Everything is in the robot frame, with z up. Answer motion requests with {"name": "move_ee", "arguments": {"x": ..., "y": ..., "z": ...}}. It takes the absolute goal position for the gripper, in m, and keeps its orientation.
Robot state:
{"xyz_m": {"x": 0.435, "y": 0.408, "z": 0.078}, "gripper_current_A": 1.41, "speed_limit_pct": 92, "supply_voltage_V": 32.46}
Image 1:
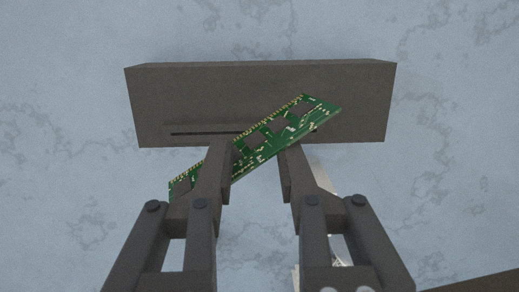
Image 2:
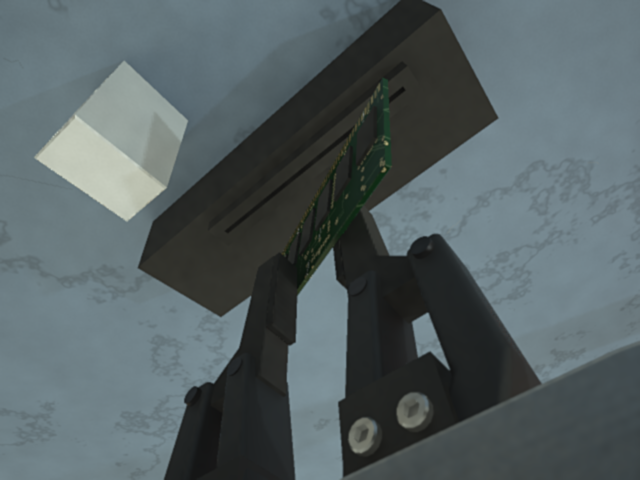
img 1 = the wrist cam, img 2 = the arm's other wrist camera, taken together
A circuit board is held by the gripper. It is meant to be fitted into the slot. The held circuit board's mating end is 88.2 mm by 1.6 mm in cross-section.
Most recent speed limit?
92%

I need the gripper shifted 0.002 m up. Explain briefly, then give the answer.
Now at {"x": 0.435, "y": 0.408, "z": 0.078}
Move by {"x": 0.000, "y": 0.000, "z": 0.002}
x: 0.435 + 0.000 = 0.435
y: 0.408 + 0.000 = 0.408
z: 0.078 + 0.002 = 0.080
=> {"name": "move_ee", "arguments": {"x": 0.435, "y": 0.408, "z": 0.080}}

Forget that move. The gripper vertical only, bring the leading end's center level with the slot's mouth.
{"name": "move_ee", "arguments": {"x": 0.435, "y": 0.408, "z": 0.063}}
